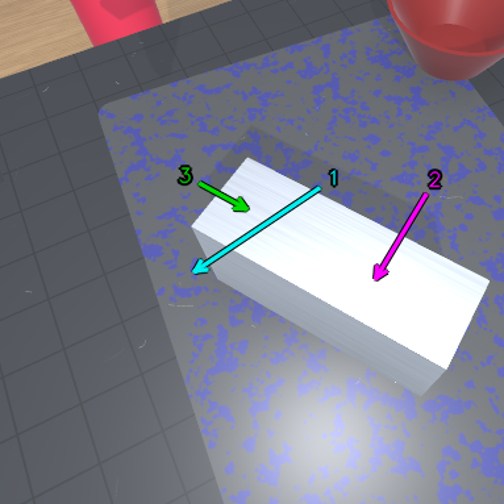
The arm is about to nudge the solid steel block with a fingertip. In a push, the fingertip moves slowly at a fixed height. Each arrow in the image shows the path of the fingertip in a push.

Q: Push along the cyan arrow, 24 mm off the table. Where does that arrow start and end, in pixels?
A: From [318, 188] to [195, 271]

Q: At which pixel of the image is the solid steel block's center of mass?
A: [336, 279]

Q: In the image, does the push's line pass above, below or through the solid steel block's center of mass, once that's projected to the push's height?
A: Above it

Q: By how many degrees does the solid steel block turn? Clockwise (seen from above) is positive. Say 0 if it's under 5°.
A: -38
